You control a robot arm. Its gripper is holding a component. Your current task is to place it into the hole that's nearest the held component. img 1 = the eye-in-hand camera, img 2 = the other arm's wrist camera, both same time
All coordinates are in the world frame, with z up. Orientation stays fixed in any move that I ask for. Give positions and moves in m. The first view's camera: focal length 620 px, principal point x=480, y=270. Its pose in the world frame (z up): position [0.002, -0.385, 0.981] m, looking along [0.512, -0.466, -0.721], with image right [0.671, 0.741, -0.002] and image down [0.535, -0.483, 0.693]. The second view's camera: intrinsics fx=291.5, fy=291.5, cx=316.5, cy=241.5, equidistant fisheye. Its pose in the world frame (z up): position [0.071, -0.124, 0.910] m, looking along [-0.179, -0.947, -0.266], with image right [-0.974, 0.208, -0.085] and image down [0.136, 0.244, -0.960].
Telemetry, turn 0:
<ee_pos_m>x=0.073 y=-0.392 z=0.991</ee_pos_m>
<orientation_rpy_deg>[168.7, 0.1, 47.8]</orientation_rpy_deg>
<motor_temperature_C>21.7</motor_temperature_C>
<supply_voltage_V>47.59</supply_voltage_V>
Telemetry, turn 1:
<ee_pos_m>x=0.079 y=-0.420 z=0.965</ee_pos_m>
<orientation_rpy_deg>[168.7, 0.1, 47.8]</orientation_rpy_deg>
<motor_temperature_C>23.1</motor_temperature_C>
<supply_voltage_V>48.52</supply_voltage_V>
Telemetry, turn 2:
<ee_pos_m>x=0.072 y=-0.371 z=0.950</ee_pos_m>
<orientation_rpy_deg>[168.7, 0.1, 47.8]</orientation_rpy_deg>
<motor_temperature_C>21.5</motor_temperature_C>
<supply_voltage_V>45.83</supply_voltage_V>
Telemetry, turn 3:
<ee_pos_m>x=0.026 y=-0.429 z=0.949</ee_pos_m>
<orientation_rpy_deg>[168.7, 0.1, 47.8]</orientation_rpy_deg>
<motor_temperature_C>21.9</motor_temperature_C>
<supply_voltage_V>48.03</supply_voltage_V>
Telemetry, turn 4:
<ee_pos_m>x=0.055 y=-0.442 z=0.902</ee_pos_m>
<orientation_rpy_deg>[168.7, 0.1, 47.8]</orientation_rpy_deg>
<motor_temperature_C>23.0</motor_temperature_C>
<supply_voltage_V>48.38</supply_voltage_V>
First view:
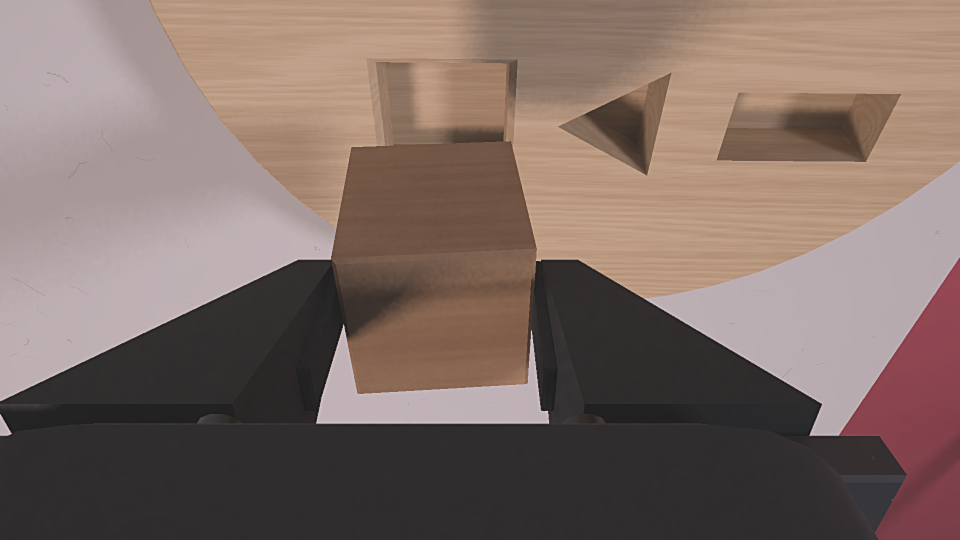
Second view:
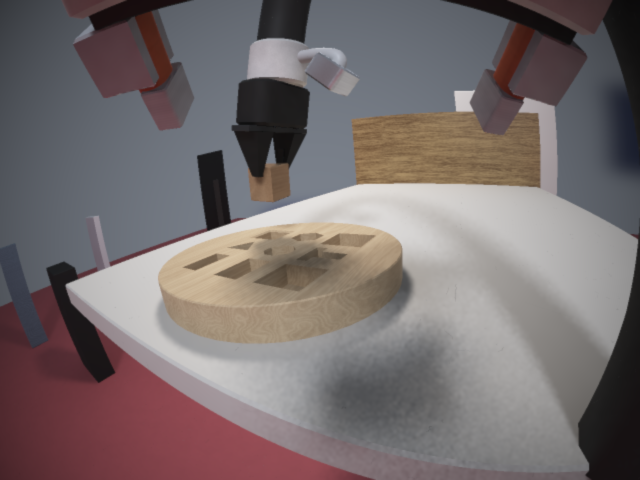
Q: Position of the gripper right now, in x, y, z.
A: x=0.055 y=-0.442 z=0.902
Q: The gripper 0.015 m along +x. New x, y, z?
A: x=0.070 y=-0.442 z=0.902
